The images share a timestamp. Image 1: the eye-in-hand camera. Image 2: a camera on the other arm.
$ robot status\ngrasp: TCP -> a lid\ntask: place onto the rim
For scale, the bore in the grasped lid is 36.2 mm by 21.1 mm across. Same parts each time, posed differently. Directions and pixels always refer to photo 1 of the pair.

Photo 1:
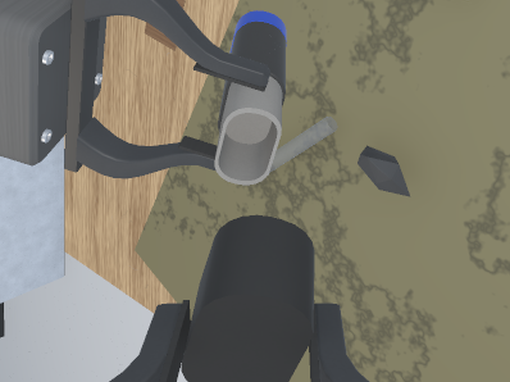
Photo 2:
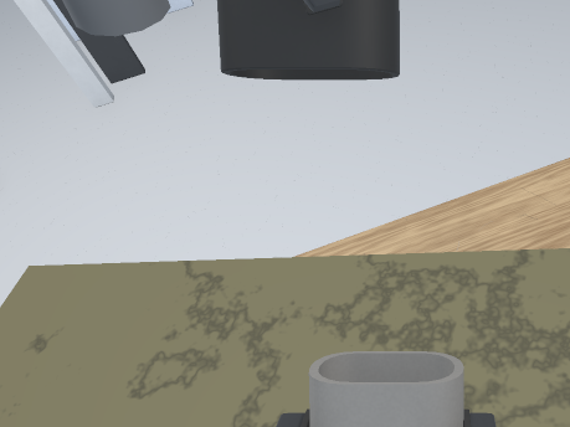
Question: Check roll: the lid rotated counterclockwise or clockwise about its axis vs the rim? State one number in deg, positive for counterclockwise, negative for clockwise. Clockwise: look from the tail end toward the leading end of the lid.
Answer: -2
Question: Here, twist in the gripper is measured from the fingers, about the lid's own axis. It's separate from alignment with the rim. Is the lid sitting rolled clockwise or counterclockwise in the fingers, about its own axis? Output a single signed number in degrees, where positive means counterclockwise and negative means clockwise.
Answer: -17
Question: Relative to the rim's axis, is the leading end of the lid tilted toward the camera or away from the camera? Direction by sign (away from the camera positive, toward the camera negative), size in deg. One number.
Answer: 0
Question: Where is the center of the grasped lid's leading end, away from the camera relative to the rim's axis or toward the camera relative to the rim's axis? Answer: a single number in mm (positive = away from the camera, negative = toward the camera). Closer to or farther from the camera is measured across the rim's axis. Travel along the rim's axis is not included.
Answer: -15.9
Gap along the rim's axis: 67.0 mm

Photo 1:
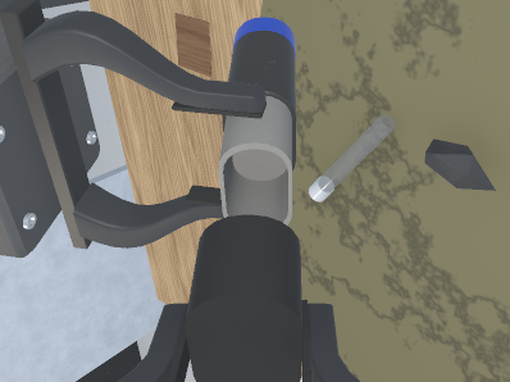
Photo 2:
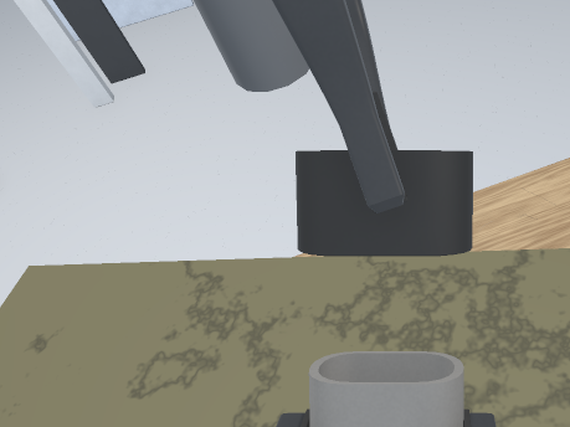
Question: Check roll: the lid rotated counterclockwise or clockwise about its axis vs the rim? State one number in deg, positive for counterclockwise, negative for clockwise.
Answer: 0
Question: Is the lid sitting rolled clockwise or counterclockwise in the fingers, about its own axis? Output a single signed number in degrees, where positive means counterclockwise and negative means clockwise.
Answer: 0
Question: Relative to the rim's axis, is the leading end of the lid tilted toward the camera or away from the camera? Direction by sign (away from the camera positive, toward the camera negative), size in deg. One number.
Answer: 0
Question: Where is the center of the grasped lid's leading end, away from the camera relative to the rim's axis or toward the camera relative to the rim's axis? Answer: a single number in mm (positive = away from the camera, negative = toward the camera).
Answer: 0.0
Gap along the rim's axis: 28.0 mm
